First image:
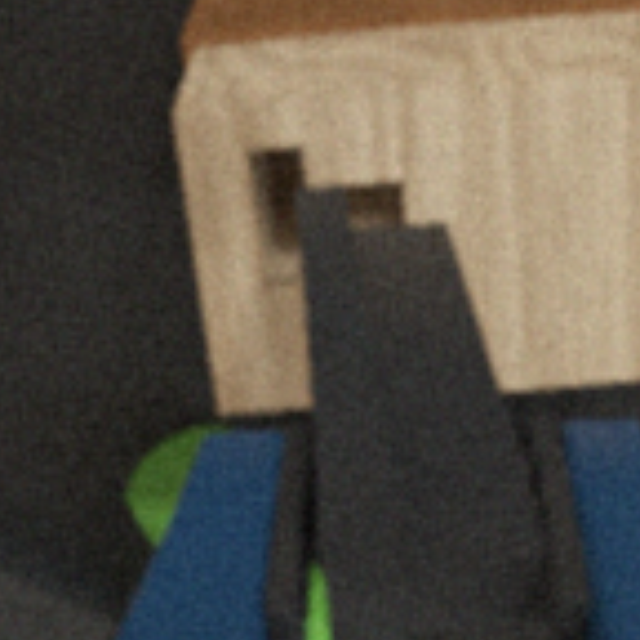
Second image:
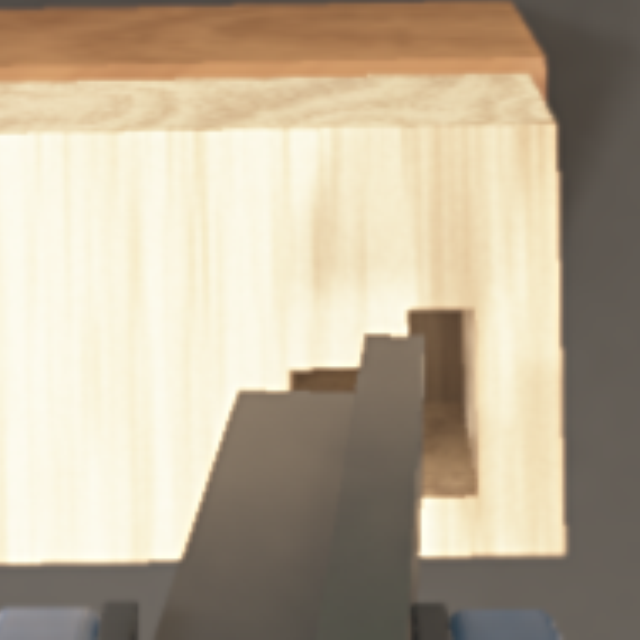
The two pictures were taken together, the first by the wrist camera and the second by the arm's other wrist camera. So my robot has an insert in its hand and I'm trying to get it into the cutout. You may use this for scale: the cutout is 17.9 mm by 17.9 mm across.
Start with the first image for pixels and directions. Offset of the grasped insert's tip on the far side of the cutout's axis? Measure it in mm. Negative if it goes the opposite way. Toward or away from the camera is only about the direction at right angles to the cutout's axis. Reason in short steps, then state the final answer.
The first image: tip at [374, 250], cutout at [330, 213]
The second image: tip at [329, 425], cutout at [382, 404]
Let g be the gap along the axis, d the offset away from the first image's camera, and s the offset to the right in the first image
s ≈ 5.0 mm
In the first image it looks 4.1 mm out along the axis: 0.39 g + 0.92 d - 0.04 s = 4.1
In the second image it looks 1.6 mm out along the axis: 0.33 g - 0.94 d - 0.1 s = 1.6
Solving: g = 8.9 mm, d = 0.9 mm
Answer: 0.9
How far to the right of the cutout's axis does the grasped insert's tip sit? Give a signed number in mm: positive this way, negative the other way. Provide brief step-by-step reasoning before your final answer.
Tip at [374, 250], cutout at [330, 213]
Gap along the axis ≈ 8.7 mm
Pushed straight in, it lands at [372, 220]
Its miss has a component of 41.7 px to the right
Scale that way ≈ 8.41 px/mm
Offset = 41.7 / 8.41 = 5.0 mm
Answer: 5.0
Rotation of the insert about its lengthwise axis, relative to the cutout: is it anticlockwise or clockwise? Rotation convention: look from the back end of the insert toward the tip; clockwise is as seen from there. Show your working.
Across its tip, its midline runs from [300, 256] to [447, 245]
Matched to the cutout, that would run from [300, 258] to [447, 242]
So it's rolled about 2° clockwise
Answer: clockwise
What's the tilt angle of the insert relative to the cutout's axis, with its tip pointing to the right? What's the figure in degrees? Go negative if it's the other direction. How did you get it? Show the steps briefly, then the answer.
Tip at [374, 250]
50 mm back along its center line: [422, 505]
If it were straight, that would be at [386, 509]
The difference has a component of 35.4 px to the right
At about 12.3 px/mm, that's 35.4 / 12.3 = 2.9 mm
Its back end leans asin(2.9 / 50) = 3° that way, so its tip points to the left
Answer: -3
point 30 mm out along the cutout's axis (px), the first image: [328, 333]
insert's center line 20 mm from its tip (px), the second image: [312, 518]
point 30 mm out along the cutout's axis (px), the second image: [389, 539]
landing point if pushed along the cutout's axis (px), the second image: [330, 391]
